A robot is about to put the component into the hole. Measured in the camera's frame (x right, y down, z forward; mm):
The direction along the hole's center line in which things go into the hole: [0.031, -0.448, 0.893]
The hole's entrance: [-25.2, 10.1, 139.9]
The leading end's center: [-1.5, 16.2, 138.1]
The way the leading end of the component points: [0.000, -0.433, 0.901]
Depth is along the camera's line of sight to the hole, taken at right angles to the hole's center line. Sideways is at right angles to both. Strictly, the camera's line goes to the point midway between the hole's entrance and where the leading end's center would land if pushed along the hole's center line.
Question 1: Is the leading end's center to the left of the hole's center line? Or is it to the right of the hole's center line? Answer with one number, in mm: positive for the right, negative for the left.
24.2

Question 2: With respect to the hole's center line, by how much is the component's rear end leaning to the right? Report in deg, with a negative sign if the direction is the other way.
2

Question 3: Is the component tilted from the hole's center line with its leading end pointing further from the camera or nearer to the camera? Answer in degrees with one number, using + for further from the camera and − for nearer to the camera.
1
